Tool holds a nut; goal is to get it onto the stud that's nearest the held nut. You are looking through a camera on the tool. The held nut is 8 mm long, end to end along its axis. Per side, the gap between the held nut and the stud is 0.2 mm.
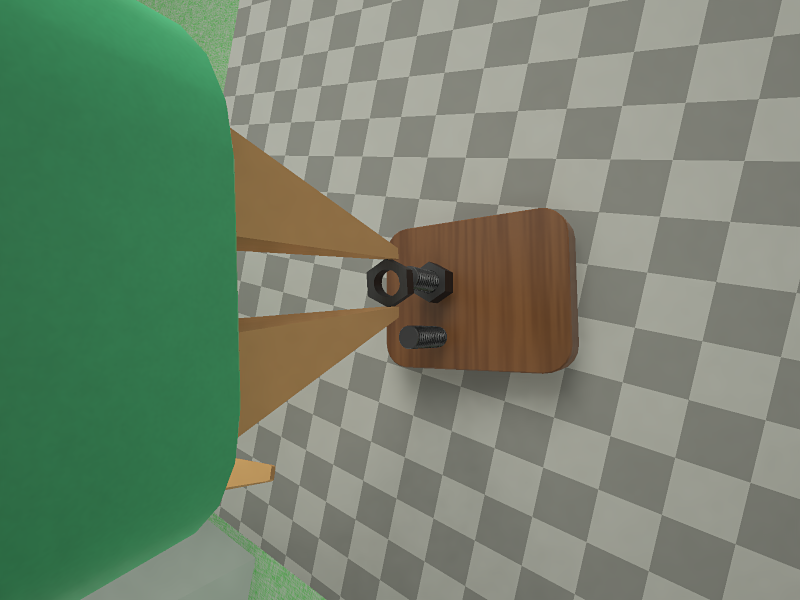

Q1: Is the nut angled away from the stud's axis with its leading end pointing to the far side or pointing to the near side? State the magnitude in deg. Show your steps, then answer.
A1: If it were straight, the nut would be seen about 34° from end-on
It's seen about 19° from end-on
Its tail end leans 34 - 19 = 15° to the near side, so its leading end points to the far side
So: 15° to the far side
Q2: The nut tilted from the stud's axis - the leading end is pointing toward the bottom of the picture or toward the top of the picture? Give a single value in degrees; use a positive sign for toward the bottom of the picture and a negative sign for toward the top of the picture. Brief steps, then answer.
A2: Leading end at (394, 282)
10 mm back along its center line: (385, 283)
If it were straight, that would be at (379, 280)
The difference has a component of 1.9 px toward the bottom of the picture
At about 2.67 px/mm, that's 1.9 / 2.67 = 0.7 mm
Its tail end leans asin(0.7 / 10) = 4° that way, so its leading end points toward the top of the picture
So: -4
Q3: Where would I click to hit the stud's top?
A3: (408, 277)
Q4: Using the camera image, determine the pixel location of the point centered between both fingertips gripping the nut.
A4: (392, 283)
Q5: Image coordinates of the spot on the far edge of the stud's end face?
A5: (398, 275)
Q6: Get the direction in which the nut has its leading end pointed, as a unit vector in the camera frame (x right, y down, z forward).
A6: [0.31, -0.06, 0.95]
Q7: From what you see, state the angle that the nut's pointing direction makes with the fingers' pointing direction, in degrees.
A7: 10
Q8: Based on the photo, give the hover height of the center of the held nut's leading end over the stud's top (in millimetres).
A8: 10.0
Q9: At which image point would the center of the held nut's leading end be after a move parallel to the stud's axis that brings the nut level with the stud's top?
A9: (407, 285)
